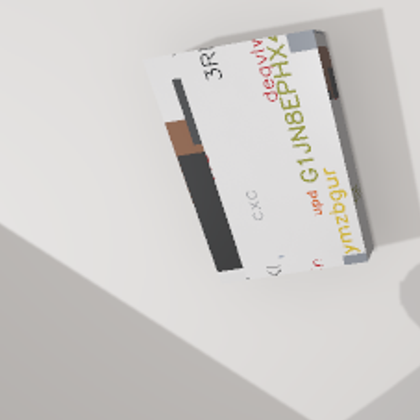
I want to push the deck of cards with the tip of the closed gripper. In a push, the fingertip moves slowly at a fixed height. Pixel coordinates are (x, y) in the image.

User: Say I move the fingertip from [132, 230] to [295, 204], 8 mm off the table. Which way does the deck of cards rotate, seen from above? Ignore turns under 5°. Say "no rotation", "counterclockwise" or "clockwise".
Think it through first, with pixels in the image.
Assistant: In the image, it goes mostly right.
The center of mass is at [270, 163].
The push's line passes below the center of mass.
Pushing right, below the center of mass, turns it counterclockwise.
Answer: counterclockwise
